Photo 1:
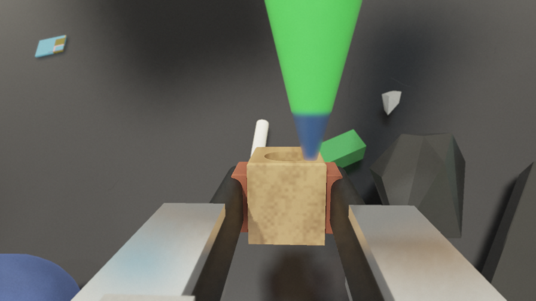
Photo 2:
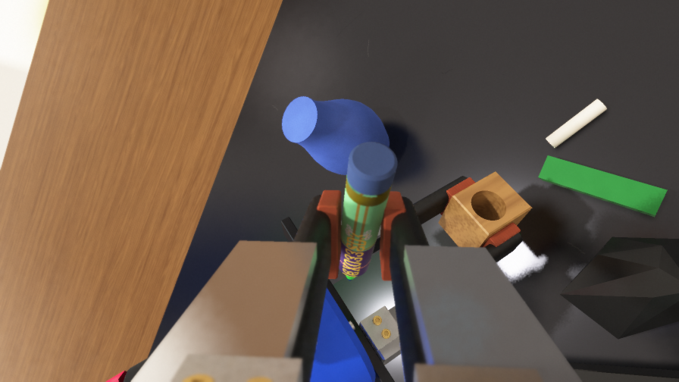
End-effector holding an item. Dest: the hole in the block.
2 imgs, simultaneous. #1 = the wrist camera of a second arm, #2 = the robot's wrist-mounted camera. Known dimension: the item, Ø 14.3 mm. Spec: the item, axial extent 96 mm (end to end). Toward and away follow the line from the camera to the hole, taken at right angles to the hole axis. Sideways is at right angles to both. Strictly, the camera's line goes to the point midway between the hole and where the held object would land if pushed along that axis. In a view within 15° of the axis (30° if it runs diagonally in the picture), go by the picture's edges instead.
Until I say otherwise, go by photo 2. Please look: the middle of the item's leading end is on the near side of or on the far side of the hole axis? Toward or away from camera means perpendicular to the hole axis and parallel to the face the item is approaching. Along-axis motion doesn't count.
Near side
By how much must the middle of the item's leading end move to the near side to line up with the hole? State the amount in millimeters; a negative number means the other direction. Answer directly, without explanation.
-94.8
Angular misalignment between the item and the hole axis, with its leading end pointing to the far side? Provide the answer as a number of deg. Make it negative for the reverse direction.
0.0
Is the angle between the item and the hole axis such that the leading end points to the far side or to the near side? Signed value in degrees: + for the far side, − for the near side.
0.0
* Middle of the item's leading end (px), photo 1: [310, 159]
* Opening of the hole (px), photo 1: [288, 155]
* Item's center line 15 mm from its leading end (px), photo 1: [312, 19]
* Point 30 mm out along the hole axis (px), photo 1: [288, 88]
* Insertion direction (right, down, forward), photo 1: [0.01, 0.98, 0.19]
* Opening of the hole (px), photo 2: [488, 205]
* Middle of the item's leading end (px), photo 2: [349, 279]
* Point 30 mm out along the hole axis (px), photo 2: [507, 177]
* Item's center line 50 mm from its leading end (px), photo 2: [359, 231]
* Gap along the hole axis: 22.3 mm
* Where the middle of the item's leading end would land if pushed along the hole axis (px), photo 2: [346, 294]
